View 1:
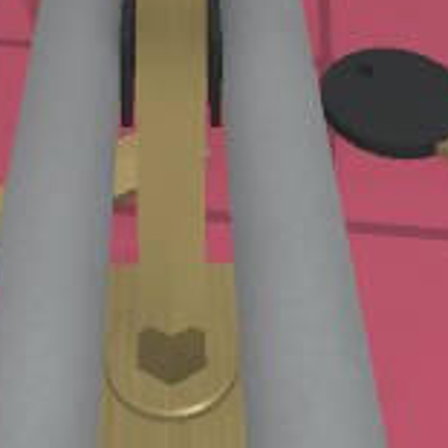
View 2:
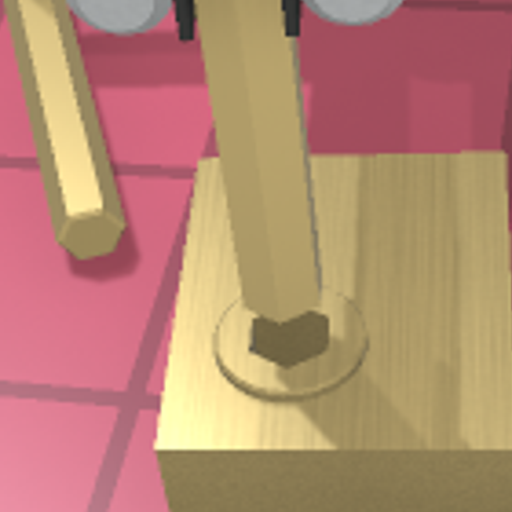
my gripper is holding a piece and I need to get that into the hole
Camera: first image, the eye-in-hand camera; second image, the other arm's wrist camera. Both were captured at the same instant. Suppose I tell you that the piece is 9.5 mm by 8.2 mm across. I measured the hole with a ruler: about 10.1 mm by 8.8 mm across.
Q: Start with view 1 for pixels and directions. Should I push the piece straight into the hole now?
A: Yes. It's lined up and straight, so slide it straight in.

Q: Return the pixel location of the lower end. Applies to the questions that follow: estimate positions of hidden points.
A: (171, 307)

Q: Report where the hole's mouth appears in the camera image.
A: (171, 349)

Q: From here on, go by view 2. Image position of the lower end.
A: (283, 295)

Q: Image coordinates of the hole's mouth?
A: (289, 334)

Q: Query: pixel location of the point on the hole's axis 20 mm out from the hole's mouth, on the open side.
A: (274, 202)

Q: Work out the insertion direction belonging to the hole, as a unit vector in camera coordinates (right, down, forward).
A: [0.09, 0.67, 0.74]

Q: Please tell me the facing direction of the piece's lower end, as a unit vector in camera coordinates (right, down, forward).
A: [0.10, 0.67, 0.73]

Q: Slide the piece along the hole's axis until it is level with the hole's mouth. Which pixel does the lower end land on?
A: (288, 335)

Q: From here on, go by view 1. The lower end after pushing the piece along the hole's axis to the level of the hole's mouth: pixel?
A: (172, 348)

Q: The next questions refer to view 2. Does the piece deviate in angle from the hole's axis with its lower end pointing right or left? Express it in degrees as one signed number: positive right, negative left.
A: +1

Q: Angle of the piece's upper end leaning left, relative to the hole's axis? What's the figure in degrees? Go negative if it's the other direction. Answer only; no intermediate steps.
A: +1
